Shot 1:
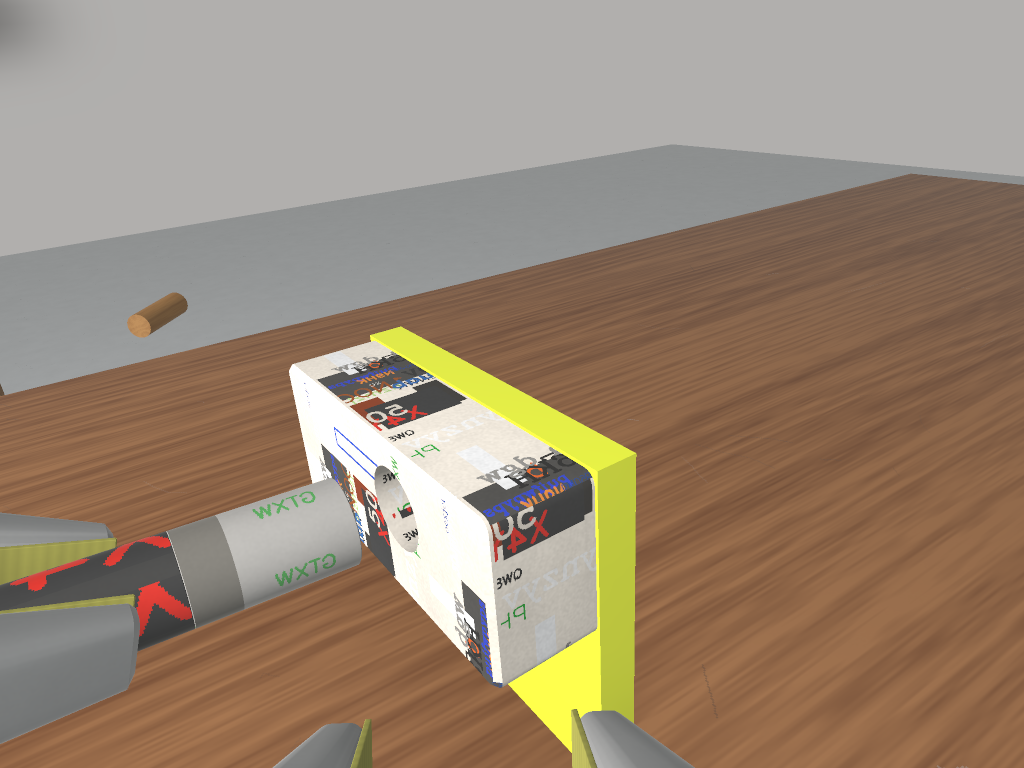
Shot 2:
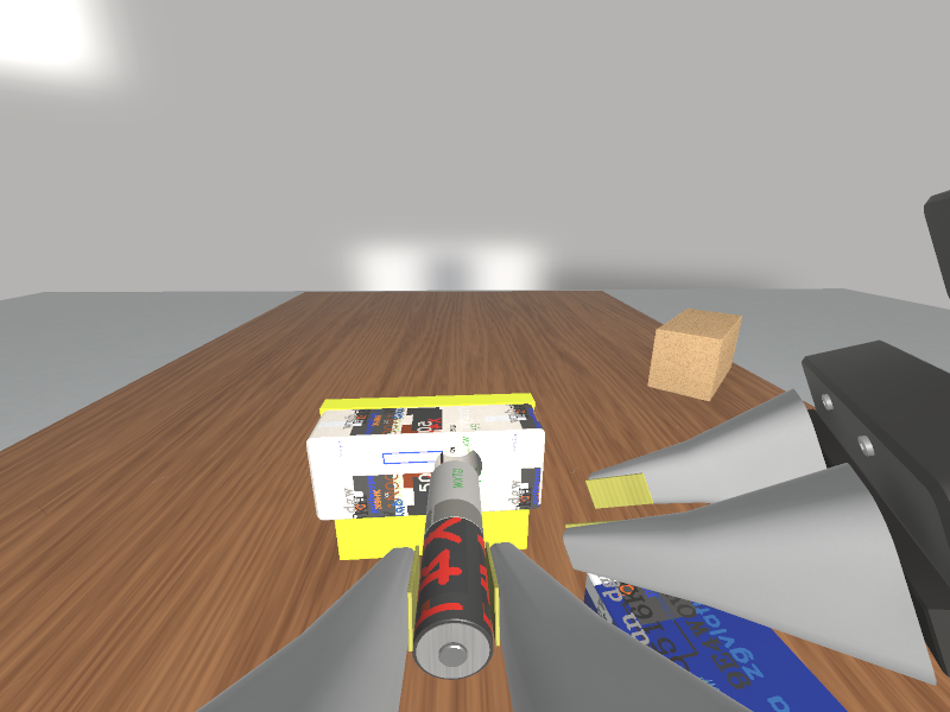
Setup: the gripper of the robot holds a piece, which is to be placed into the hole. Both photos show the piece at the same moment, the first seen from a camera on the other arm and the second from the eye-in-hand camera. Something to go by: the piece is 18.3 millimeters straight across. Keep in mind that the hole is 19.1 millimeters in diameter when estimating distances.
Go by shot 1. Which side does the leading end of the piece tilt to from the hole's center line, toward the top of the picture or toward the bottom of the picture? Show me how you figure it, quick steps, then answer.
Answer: Leading end at [344, 520]
30 mm back along its center line: [188, 576]
If it were straight, that would be at [190, 584]
The difference has a component of 8.2 px toward the top of the picture
At about 5.54 px/mm, that's 8.2 / 5.54 = 1.5 mm
Its rear end leans asin(1.5 / 30) = 3° that way, so its leading end points toward the bottom of the picture
Final answer: down

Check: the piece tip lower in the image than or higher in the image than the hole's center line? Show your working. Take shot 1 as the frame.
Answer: Leading end at [344, 520], hole at [395, 508]
Gap along the axis ≈ 10.3 mm
Pushed straight in, it lands at [390, 501]
Its miss has a component of 8.5 px toward the top of the picture
Scale that way ≈ 4.83 px/mm
Offset = 8.5 / 4.83 = 1.8 mm
Final answer: higher
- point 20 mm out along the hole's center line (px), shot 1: [302, 548]
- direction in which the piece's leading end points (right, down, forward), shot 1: [0.84, -0.25, 0.49]
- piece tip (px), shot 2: [454, 481]
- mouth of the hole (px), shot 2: [458, 466]
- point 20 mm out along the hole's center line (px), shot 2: [460, 499]
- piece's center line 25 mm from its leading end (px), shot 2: [454, 527]
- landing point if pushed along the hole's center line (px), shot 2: [453, 465]

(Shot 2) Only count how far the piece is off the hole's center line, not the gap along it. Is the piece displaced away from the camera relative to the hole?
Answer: No
